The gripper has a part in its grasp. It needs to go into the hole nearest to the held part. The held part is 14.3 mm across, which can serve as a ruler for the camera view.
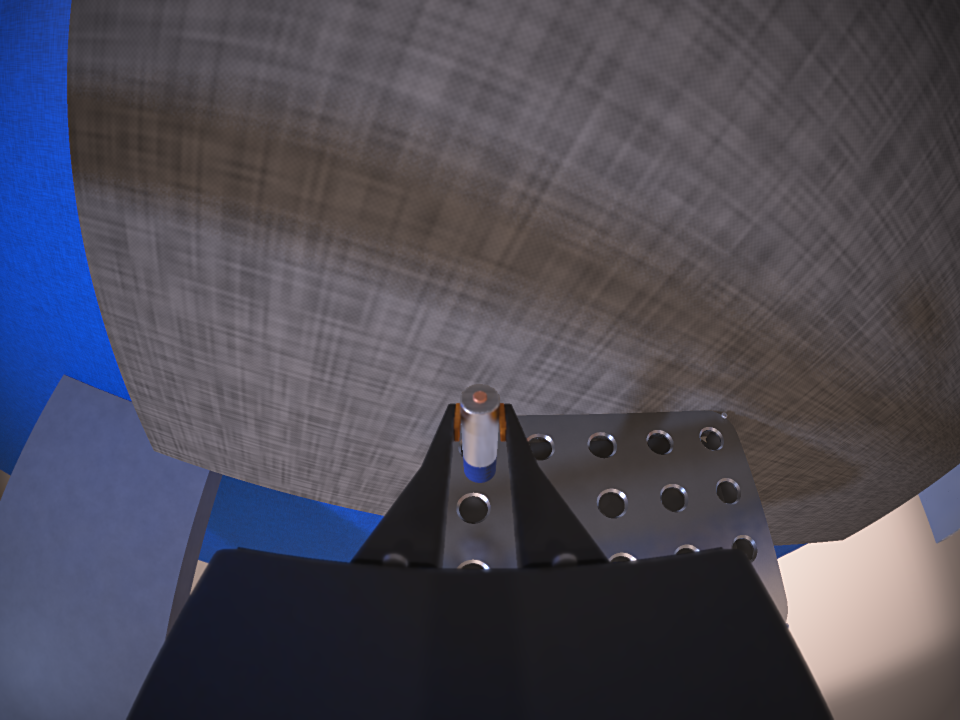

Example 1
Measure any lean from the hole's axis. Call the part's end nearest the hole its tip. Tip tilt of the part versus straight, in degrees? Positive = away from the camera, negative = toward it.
-2.2°
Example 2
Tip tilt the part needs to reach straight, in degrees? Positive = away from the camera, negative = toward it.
+2.2°
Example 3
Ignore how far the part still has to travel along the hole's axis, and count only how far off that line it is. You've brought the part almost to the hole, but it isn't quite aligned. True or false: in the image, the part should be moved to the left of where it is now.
True
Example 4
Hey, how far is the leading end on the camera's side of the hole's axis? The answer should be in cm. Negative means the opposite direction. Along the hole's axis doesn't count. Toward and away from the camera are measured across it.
0.0
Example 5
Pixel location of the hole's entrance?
(473, 508)
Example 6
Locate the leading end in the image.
(479, 469)
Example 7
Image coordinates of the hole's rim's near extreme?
(473, 521)
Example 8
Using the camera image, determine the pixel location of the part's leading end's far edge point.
(479, 455)
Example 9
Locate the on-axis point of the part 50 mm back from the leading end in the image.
(480, 398)
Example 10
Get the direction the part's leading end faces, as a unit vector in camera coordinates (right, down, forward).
[0.00, 0.70, 0.71]
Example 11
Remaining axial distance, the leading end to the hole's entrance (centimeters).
4.6 cm
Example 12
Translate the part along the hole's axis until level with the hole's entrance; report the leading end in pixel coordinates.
(479, 508)
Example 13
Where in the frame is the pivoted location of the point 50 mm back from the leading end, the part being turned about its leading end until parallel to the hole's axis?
(479, 402)
